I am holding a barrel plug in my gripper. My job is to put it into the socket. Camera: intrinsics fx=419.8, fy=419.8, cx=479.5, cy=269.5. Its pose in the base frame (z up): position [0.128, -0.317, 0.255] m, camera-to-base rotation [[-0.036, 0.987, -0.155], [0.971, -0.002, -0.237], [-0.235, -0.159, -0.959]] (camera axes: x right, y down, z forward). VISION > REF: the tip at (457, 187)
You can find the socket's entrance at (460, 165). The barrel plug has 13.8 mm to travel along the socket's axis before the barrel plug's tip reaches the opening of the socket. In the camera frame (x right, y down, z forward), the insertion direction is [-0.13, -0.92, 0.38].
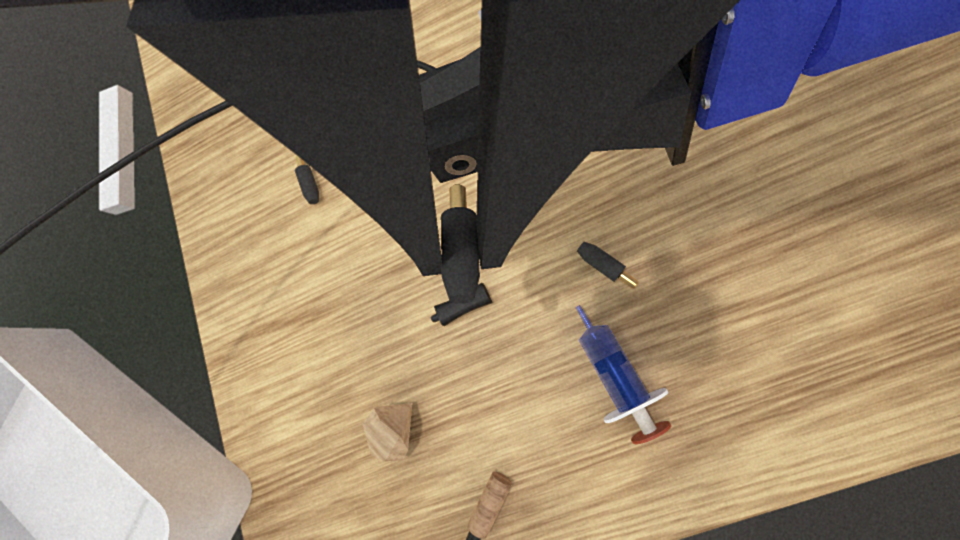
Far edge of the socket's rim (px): (461, 170)
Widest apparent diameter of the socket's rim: 17 px
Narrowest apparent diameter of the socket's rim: 11 px
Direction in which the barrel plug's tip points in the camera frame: [-0.05, -0.91, 0.41]
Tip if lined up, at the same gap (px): (465, 198)
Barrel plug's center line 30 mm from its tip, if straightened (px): (468, 272)
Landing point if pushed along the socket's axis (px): (453, 153)

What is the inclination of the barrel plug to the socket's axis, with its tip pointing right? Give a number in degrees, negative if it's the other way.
4

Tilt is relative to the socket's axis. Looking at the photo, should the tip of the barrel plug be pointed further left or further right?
It should be pointed further left.

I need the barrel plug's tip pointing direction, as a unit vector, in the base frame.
[-0.96, -0.15, -0.24]

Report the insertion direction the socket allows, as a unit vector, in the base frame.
[-0.96, -0.21, -0.19]

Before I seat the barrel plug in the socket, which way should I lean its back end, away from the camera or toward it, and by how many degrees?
Away from the camera, by 2 degrees.

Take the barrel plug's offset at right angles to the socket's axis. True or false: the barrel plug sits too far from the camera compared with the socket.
False

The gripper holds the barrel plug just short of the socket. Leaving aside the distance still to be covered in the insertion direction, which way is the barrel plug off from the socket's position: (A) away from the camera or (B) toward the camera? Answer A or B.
B
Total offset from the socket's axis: 7.5 mm
